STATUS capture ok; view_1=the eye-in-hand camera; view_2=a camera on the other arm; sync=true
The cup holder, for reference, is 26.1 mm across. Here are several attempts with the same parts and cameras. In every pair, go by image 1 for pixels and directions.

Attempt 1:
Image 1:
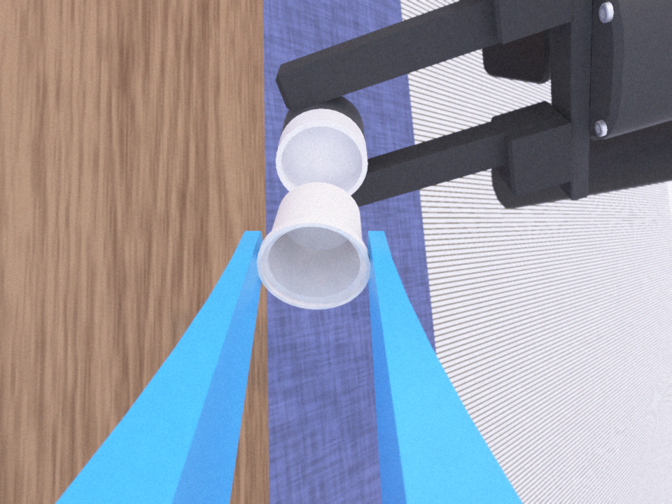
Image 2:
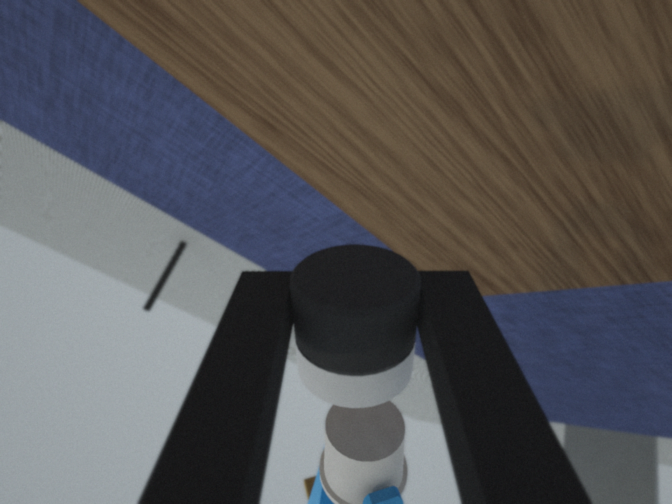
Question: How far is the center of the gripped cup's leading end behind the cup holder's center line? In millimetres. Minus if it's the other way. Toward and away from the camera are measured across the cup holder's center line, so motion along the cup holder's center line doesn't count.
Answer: 3
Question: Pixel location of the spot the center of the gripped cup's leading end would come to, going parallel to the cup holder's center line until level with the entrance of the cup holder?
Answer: (321, 174)
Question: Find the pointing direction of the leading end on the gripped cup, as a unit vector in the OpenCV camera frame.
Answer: [0.03, -0.62, 0.78]

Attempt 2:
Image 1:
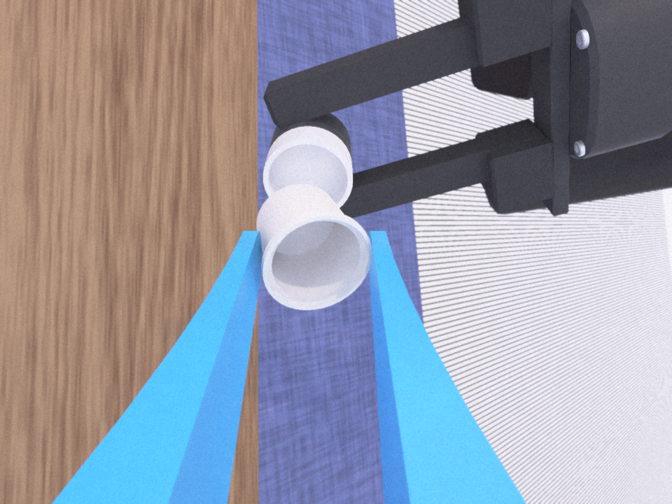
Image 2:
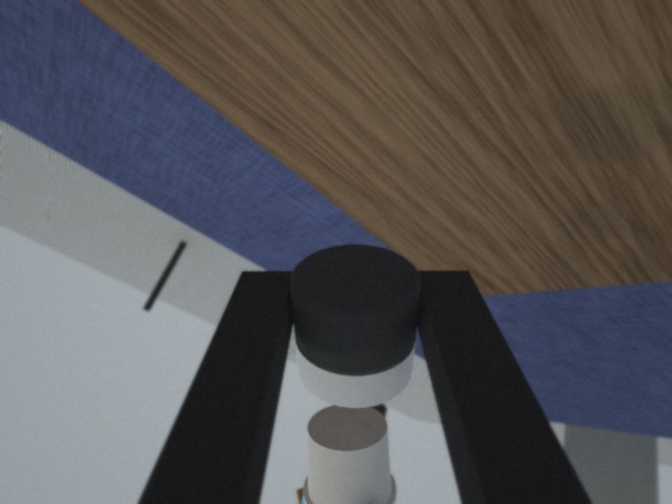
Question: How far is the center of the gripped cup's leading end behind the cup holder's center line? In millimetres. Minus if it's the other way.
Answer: -1
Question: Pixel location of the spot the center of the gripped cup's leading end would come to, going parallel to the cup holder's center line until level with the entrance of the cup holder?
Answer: (302, 176)
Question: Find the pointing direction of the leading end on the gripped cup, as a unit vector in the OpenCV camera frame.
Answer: [-0.31, -0.54, 0.78]
